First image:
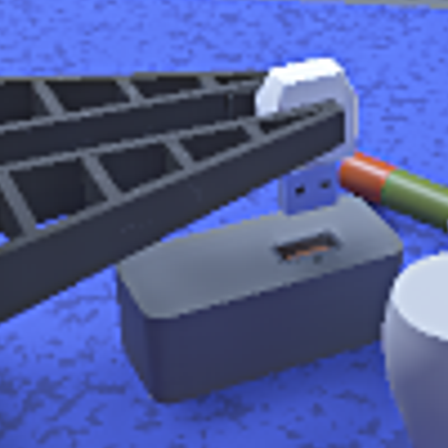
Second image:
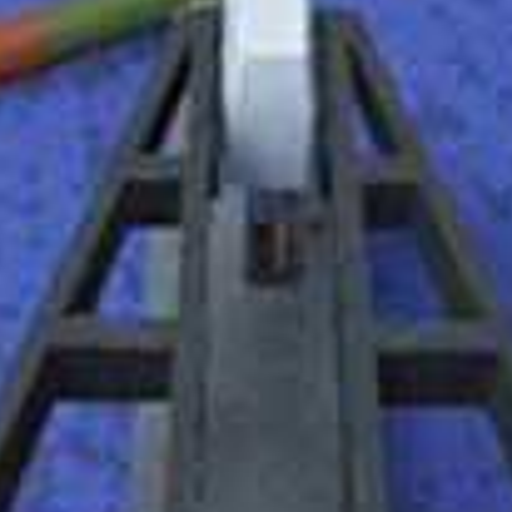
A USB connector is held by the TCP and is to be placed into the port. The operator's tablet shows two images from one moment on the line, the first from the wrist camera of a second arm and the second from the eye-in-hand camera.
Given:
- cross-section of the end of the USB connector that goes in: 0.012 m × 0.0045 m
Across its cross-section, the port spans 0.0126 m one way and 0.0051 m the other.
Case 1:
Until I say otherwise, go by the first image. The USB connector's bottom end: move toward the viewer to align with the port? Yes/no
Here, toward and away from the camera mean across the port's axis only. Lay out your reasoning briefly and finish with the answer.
The first image: tip at (308, 205), port at (307, 247)
The second image: tip at (265, 176), port at (273, 227)
Let g be the gap along the axis, d the offset away from the first image's camera, and s the offset to the right in the first image
s ≈ 0.3 mm
In the first image it looks 8.6 mm out along the axis: 0.83 g + 0.56 d = 8.6
In the second image it looks -1.4 mm across the axis (right is positive): -0.93 d + 0.37 s = -1.4
Solving: g = 9.3 mm, d = 1.6 mm
Final answer: yes
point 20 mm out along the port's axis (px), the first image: (306, 165)
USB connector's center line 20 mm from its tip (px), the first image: (307, 121)
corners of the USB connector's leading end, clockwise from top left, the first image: (277, 207), (329, 193), (338, 204), (286, 217)
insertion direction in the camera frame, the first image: [-0.01, 0.84, 0.55]
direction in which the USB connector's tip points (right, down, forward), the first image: [-0.01, 0.84, 0.55]
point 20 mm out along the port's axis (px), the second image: (278, 130)
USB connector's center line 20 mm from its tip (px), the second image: (268, 71)
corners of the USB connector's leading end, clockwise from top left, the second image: (247, 131), (282, 131), (284, 224), (246, 224)
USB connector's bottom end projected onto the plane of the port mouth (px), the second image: (263, 220)
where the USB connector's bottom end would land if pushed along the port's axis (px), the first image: (308, 242)
